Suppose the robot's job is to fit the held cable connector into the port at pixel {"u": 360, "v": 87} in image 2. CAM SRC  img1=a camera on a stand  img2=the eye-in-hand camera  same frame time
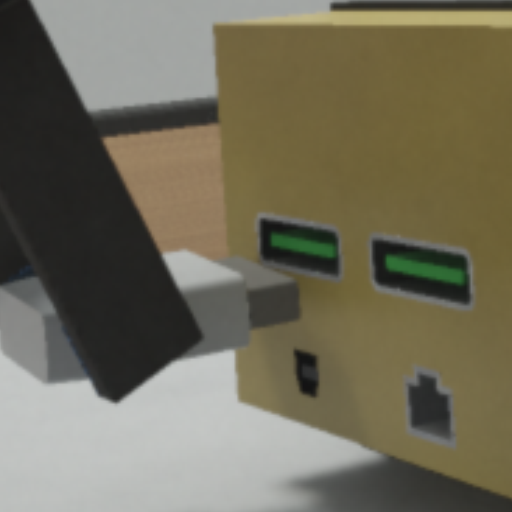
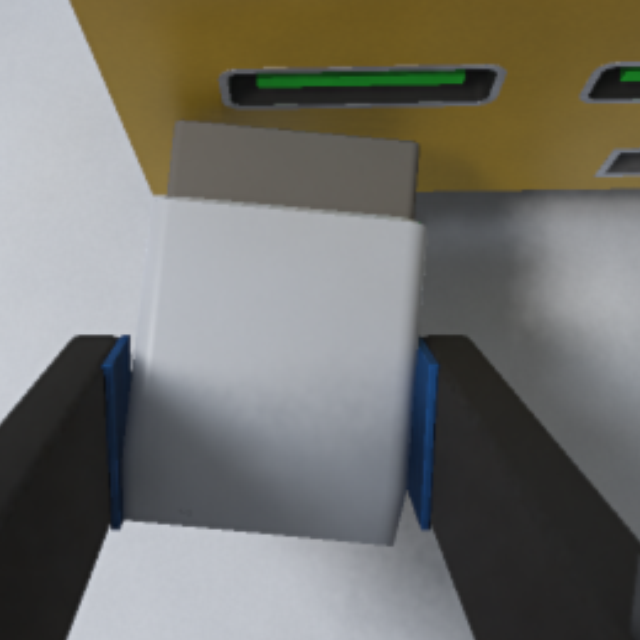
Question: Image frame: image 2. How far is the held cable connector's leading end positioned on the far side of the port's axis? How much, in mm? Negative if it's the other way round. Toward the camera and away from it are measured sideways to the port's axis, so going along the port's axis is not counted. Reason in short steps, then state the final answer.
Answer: Image 2: tip at [296, 141], port at [360, 87]
Image 1: tip at [268, 286], port at [298, 246]
Let g be the gap along the axis, d the offset away from image 2's camera, and s the offset to the right in image 2
s ≈ -7.4 mm
In image 2 it looks 5.8 mm out along the axis: 0.9 g + 0.44 d + 0.02 s = 5.8
In image 1 it looks 6.3 mm across the axis (down is positive): 0.99 d + 0.15 s = 6.3
Solving: g = 2.9 mm, d = 7.5 mm
Answer: 7.5
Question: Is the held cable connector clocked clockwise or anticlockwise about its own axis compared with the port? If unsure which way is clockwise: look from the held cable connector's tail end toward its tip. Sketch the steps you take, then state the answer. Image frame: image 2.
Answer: Across its tip, its midline runs from [176, 130] to [417, 152]
Matched to the port, that would run from [177, 132] to [417, 150]
So it's rolled about 2° clockwise
Answer: clockwise
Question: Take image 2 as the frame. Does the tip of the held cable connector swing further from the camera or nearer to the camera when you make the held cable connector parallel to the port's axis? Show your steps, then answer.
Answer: Tip at [296, 141]
30 mm back along its center line: [272, 388]
If it were straight, that would be at [297, 387]
The difference has a component of 1.2 px further from the camera
At about 1.51 px/mm, that's 1.2 / 1.51 = 0.8 mm
Its tail end leans asin(0.8 / 30) = 2° that way, so its tip points nearer to the camera
Answer: further
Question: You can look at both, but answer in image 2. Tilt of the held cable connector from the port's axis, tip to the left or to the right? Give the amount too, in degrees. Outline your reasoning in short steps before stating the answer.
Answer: Tip at [296, 141]
30 mm back along its center line: [272, 388]
If it were straight, that would be at [297, 387]
The difference has a component of 25.1 px to the left
At about 8.59 px/mm, that's 25.1 / 8.59 = 2.9 mm
Its tail end leans asin(2.9 / 30) = 6° that way, so its tip points to the right
Answer: 6 deg right
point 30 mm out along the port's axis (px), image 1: [148, 271]
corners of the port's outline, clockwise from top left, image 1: [258, 217], [337, 231], [341, 277], [261, 259]
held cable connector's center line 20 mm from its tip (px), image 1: [166, 306]
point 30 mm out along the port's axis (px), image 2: [363, 349]
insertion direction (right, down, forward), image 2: [0.00, -0.99, 0.14]
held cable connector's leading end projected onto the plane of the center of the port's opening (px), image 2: [296, 118]
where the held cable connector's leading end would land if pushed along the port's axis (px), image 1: [281, 284]
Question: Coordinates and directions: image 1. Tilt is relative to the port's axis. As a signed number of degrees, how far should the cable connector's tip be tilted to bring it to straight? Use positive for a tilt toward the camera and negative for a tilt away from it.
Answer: -6°
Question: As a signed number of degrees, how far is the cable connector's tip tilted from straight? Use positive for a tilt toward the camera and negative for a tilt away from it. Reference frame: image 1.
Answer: +6°
